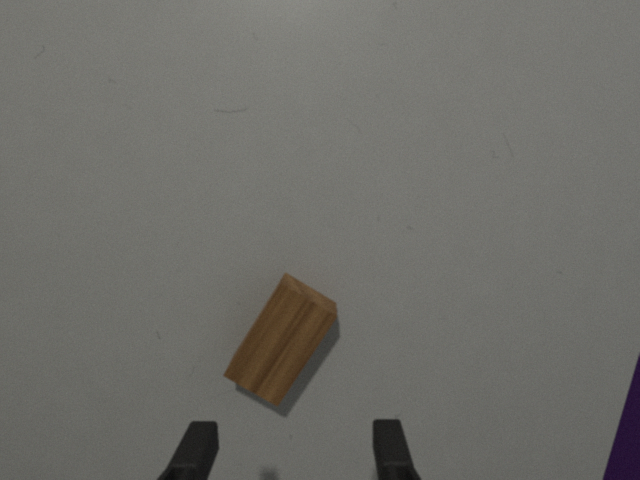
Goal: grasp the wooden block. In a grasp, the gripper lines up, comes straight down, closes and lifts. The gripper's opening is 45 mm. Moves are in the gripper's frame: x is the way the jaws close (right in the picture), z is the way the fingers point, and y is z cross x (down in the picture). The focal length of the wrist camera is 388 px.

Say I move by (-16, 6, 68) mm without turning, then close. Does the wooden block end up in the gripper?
Yes.
